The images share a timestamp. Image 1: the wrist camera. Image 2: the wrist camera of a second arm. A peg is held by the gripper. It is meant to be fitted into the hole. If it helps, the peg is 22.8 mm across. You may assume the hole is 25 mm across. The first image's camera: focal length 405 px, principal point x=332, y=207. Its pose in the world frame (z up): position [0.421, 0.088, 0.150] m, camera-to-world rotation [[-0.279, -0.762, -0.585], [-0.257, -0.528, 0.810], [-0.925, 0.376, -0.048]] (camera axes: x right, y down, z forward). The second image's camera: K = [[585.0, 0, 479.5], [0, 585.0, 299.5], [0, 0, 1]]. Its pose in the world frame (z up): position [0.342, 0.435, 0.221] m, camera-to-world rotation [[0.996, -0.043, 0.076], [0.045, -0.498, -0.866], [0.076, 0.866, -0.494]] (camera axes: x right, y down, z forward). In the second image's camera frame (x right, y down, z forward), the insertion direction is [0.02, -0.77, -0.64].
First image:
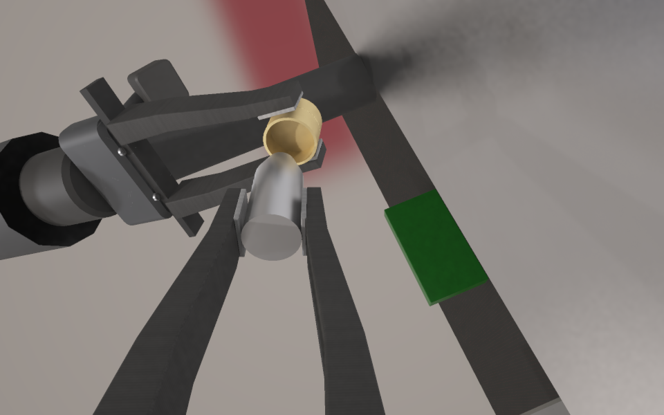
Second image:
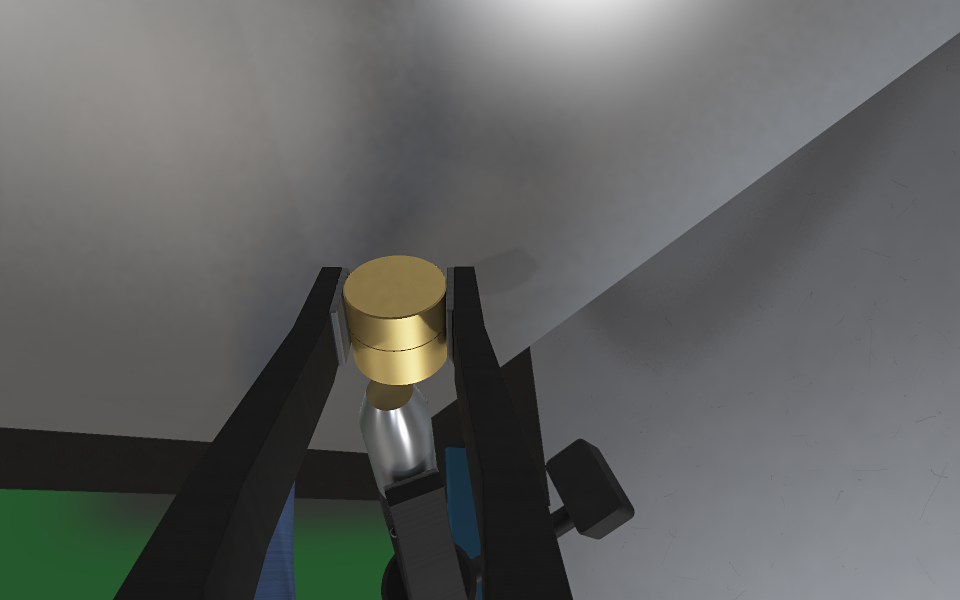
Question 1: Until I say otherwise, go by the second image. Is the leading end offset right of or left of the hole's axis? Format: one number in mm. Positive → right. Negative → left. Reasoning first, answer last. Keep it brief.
Leading end at x=389, y=390, hole at x=401, y=350
Gap along the axis ≈ 12.9 mm
Pushed straight in, it lands at x=385, y=360
Its miss has a component of 16.7 px left
Scale that way ≈ 3.47 px/mm
Offset = 16.7 / 3.47 = 4.8 mm
Final answer: -4.8
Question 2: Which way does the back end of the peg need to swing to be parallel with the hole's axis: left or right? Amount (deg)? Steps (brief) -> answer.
Leading end at x=389, y=390
50 mm back along its center line: x=405, y=467
If it were straight, that would be at x=401, y=484
The difference has a component of 5.9 px right
At about 2.8 px/mm, that's 5.9 / 2.8 = 2.1 mm
Its back end leans asin(2.1 / 50) = 2° that way, so its leading end points left
Final answer: 2° left
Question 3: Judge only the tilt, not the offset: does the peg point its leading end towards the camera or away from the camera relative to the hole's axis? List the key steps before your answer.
Leading end at x=389, y=390
50 mm back along its center line: x=405, y=467
If it were straight, that would be at x=401, y=484
The difference has a component of 15.7 px away from the camera
At about 2.37 px/mm, that's 15.7 / 2.37 = 6.6 mm
Its back end leans asin(6.6 / 50) = 8° that way, so its leading end points towards the camera
Final answer: Towards
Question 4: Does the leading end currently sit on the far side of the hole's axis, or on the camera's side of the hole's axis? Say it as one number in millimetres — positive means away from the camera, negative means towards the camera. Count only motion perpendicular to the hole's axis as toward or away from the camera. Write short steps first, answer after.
The second image: leading end at x=389, y=390, hole at x=401, y=350
The first image: leading end at x=281, y=165, hole at x=290, y=142
Let g be the gap along the axis, d the offset away from the second image's camera, and s the offset to the right in the second image
s ≈ -4.8 mm
In the second image it looks 11.7 mm out along the axis: 0.72 g - 0.7 d - 0.01 s = 11.7
In the first image it looks -0.6 mm across the axis (right is positive): 0.87 d - 0.5 s = -0.6
Solving: g = 12.8 mm, d = -3.4 mm
Final answer: -3.4
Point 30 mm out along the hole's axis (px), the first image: x=279, y=176
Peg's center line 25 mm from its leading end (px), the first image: x=277, y=192
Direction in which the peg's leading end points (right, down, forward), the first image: [-0.04, -0.58, 0.82]
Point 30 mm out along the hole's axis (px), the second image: x=408, y=415
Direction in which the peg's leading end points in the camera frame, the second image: [0.00, -0.68, -0.74]
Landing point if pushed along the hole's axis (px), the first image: x=285, y=151
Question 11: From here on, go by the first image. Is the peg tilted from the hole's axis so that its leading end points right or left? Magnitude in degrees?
5° left
